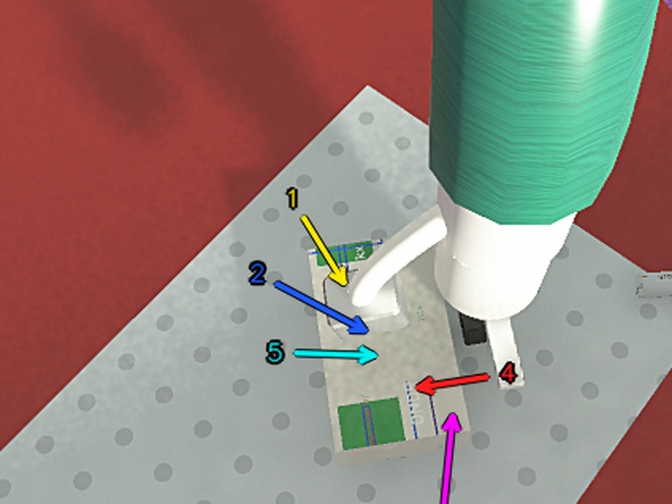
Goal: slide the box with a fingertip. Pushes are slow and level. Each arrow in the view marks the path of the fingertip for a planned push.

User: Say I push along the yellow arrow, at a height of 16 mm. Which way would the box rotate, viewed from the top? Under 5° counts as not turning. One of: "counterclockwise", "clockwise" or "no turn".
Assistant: no turn
